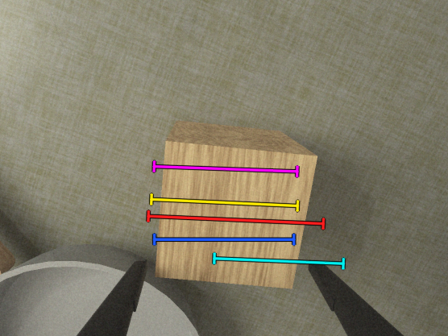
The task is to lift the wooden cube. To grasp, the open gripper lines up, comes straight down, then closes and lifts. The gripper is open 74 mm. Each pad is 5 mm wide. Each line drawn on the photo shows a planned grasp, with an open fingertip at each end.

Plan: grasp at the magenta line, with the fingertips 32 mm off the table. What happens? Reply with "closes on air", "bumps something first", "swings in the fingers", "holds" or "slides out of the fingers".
holds
